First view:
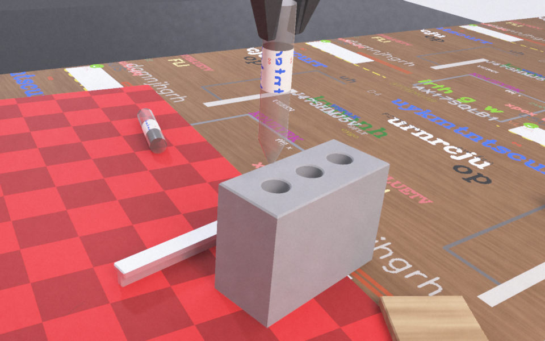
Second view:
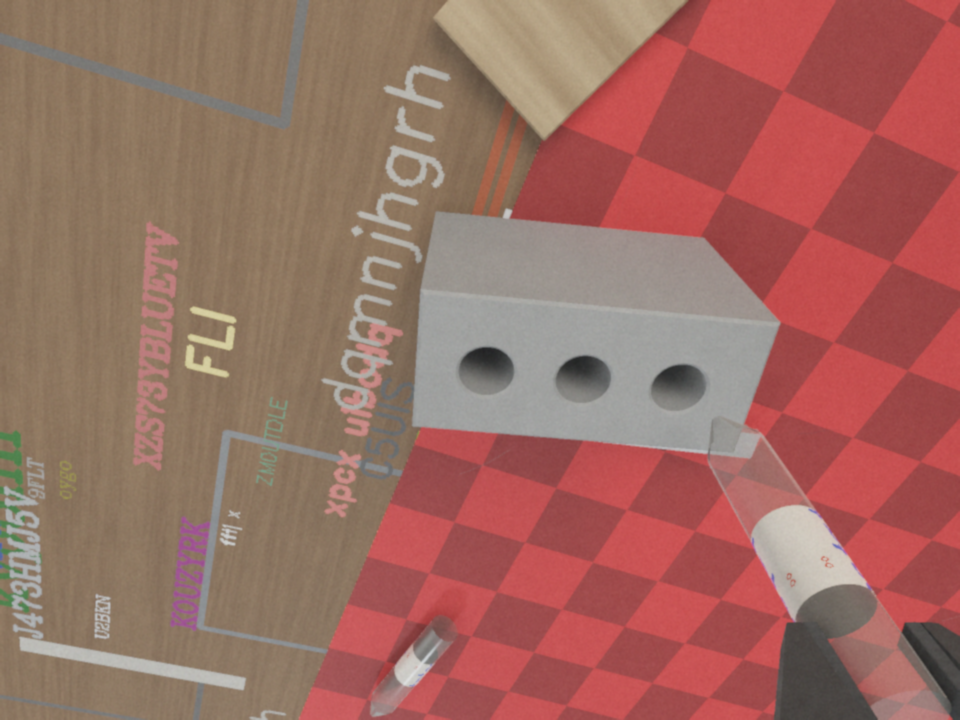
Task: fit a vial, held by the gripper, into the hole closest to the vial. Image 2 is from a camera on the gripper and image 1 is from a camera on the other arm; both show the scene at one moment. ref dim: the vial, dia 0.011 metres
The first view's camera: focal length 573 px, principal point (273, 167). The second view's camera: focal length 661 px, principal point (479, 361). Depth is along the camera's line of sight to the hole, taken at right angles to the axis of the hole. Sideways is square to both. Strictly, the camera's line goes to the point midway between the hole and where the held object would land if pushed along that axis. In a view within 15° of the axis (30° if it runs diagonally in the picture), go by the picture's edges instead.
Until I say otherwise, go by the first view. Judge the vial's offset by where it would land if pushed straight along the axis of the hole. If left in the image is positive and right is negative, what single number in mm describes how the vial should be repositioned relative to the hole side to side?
-2.5 mm

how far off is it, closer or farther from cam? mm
closer, 3.7 mm

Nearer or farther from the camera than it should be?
nearer

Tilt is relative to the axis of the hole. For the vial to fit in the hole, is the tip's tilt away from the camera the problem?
Yes

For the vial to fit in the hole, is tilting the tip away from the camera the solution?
No
